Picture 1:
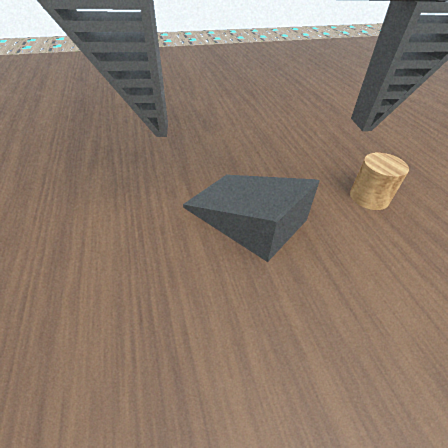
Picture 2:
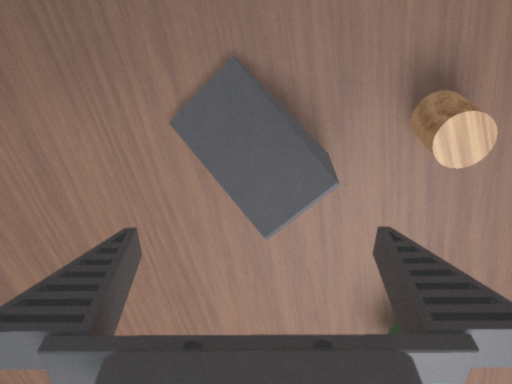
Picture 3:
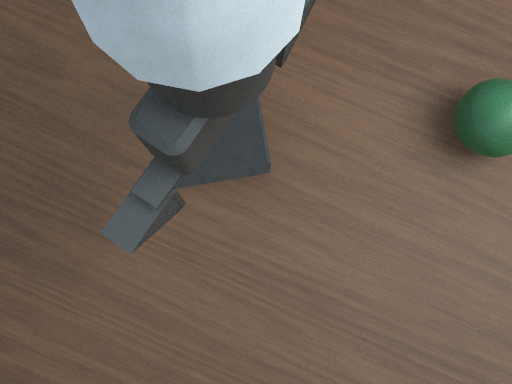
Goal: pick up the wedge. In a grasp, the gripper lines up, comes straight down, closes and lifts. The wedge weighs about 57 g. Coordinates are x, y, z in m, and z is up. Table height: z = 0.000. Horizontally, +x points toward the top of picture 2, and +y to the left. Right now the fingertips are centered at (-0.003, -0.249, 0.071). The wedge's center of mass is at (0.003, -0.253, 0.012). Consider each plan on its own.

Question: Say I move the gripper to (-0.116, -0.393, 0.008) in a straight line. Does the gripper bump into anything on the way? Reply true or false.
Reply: true

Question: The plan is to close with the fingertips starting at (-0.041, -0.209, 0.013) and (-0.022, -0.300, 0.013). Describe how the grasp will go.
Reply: It slips out as the fingers close.
